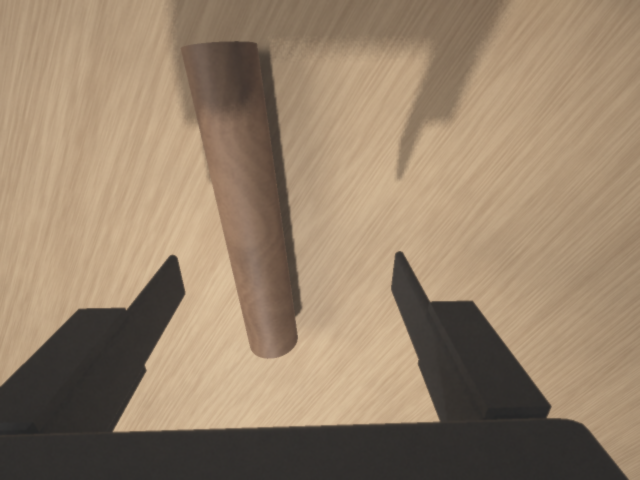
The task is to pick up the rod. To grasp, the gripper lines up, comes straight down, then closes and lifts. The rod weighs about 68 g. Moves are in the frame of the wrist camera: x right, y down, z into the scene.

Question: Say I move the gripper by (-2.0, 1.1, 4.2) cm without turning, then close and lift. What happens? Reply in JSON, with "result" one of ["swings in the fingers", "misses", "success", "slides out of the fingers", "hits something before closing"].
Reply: {"result": "success"}
